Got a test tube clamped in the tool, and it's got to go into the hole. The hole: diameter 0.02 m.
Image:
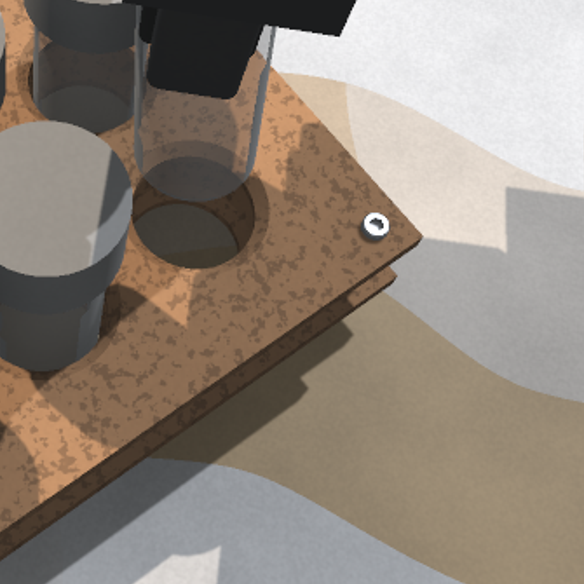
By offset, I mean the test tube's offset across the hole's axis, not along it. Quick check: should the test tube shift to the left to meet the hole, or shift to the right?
It should shift to the right.
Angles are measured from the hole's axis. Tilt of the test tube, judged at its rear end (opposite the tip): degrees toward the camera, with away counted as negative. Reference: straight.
-4°
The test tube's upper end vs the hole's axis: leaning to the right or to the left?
left
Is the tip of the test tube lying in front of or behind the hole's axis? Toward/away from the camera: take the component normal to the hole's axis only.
behind
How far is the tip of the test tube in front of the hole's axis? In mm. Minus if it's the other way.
-2.3
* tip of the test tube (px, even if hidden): (194, 152)
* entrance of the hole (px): (194, 206)
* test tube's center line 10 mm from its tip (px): (197, 115)
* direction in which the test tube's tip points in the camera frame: [0.02, 0.55, 0.83]
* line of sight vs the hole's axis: 27°
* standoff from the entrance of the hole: 12.7 mm
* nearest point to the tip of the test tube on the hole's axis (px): (204, 169)
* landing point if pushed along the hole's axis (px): (185, 190)
